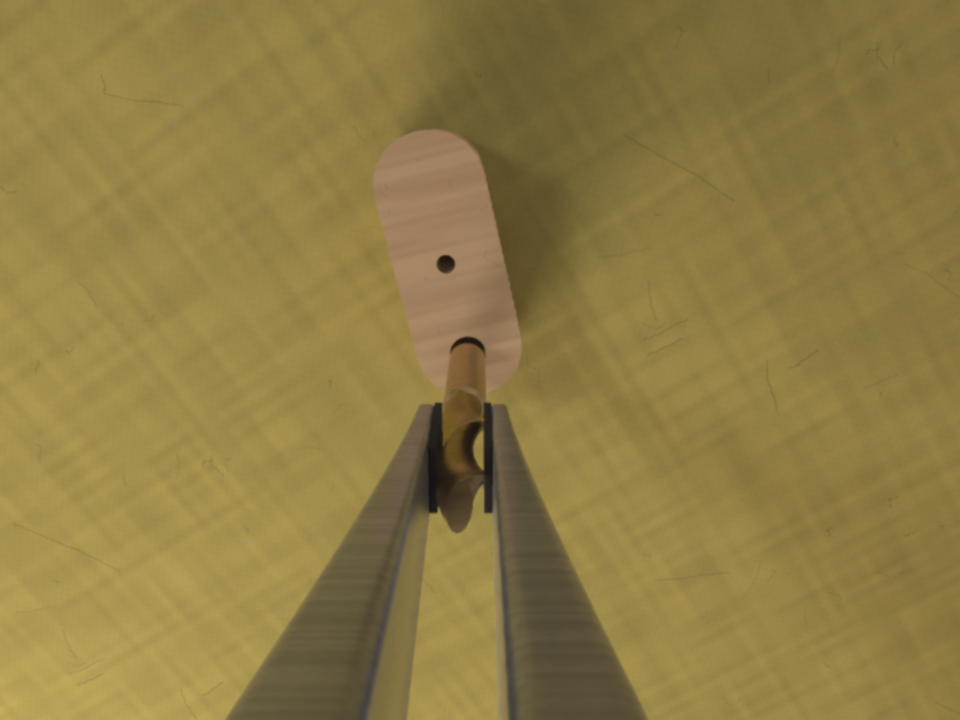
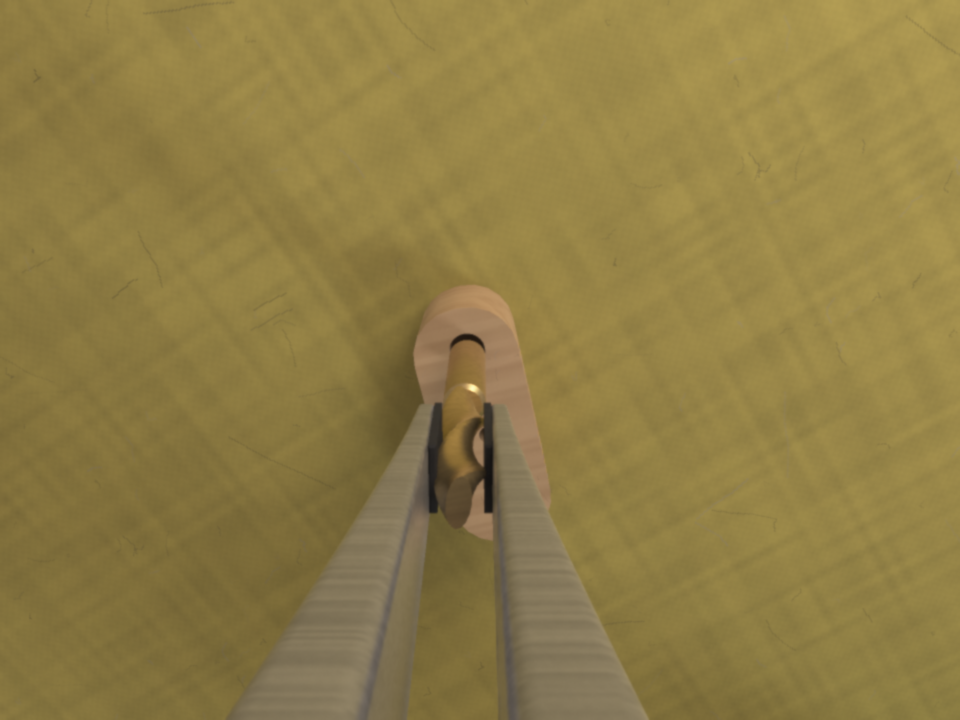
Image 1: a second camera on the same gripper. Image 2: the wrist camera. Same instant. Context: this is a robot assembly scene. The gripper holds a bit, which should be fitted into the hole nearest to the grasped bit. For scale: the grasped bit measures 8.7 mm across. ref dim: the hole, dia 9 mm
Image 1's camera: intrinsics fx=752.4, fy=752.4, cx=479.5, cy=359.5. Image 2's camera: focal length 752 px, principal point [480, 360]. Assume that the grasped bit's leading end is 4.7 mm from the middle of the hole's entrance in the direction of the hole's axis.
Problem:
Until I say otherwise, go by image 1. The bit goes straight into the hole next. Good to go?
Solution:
Yes. It's lined up and straight, so guide it straight in.
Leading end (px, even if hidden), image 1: [467, 359]
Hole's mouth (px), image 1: [467, 354]
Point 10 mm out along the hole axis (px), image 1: [467, 366]
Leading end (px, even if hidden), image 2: [467, 356]
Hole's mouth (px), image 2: [467, 350]
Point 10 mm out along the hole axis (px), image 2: [466, 363]
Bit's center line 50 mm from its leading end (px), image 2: [462, 439]
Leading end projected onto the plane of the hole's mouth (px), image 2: [467, 351]
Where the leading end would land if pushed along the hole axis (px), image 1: [467, 354]
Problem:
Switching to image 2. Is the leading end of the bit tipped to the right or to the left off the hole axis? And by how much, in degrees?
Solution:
0°
